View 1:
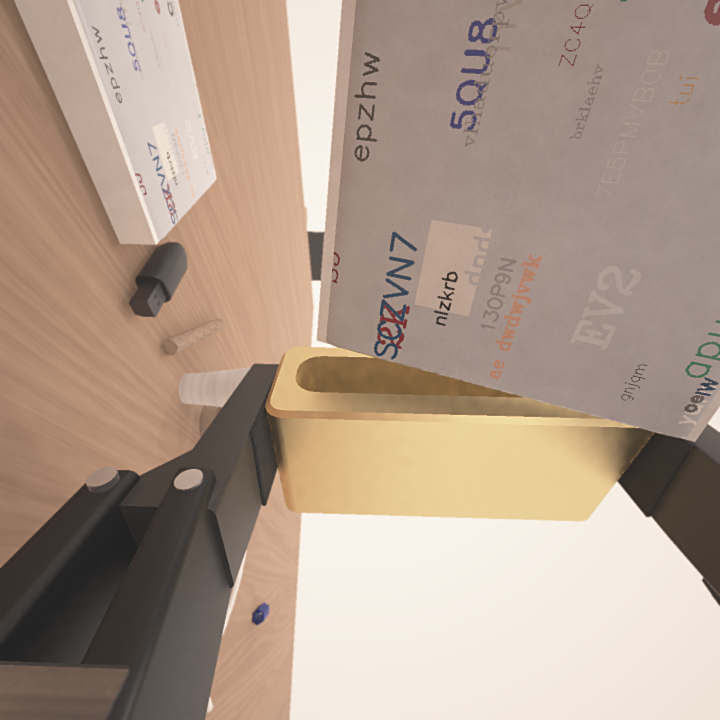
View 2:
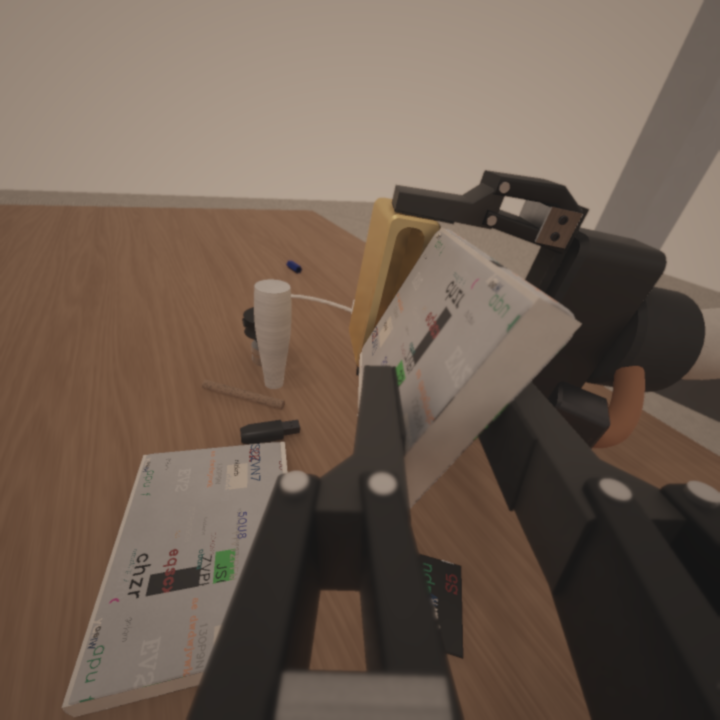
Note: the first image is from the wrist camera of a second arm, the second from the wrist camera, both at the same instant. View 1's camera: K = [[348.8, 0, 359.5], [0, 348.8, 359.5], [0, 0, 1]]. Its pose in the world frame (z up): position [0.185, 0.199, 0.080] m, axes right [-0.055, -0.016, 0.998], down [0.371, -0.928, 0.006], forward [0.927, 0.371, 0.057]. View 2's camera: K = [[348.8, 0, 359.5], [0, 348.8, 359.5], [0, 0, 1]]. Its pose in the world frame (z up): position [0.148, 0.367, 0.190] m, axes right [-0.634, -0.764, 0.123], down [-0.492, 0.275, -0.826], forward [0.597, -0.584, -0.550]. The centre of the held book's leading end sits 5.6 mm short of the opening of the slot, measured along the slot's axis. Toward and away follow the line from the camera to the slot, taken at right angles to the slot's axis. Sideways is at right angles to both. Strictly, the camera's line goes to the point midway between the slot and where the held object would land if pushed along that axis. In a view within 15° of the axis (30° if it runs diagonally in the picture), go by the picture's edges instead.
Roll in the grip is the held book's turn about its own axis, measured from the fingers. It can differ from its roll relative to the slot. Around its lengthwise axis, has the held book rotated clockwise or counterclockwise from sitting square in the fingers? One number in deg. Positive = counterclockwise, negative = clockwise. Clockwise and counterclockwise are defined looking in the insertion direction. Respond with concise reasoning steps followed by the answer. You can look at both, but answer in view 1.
Across its leading end, its midline runs from [327, 333] to [683, 425]
Square in the fingers, that would run from [311, 367] to [626, 378]
So it's rolled about 29° clockwise
=> -29
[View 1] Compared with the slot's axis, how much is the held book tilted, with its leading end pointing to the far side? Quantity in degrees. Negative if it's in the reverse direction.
-12
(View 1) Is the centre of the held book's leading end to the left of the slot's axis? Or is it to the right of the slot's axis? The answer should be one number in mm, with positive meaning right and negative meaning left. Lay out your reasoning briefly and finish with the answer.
Leading end at [484, 373], slot at [455, 376]
Gap along the axis ≈ 5.6 mm
Pushed straight in, it lands at [479, 391]
Its miss has a component of 26.6 px right
Scale that way ≈ 4.09 px/mm
Offset = 26.6 / 4.09 = 6.5 mm
=> 6.5
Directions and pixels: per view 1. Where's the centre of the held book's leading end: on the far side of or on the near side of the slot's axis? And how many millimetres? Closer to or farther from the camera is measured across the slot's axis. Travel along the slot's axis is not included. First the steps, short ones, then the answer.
View 1: leading end at [484, 373], slot at [455, 376]
View 2: leading end at [407, 301], slot at [393, 303]
Let g be the gap along the axis, d the offset away from view 1's camera, and s the offset to the right in view 1
s ≈ 6.5 mm
In view 1 it looks 2.1 mm out along the axis: 0.79 g + 0.61 d - 0.03 s = 2.1
In view 2 it looks 2.4 mm out along the axis: 0.5 g - 0.73 d - 0.46 s = 2.4
Solving: g = 5.6 mm, d = -3.5 mm
=> 3.5 mm to the near side
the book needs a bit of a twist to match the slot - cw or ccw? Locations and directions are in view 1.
ccw
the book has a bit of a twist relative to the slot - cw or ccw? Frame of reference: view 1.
cw
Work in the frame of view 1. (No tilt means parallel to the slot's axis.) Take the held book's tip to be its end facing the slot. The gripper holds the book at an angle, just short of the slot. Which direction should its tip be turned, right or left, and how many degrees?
Right, 2 degrees
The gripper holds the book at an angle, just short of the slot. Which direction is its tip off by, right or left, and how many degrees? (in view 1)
Left, 2 degrees
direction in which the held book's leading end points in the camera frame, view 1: [-0.12, 0.89, 0.44]
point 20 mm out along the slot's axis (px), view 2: [401, 320]
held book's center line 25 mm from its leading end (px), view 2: [412, 317]
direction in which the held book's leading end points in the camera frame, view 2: [0.02, -0.47, 0.88]
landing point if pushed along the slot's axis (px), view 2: [404, 296]
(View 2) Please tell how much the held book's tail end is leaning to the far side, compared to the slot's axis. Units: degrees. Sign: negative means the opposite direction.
-11
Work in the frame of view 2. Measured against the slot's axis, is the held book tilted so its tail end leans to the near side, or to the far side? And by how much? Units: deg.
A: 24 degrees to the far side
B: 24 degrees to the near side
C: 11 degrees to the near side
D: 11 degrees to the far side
C
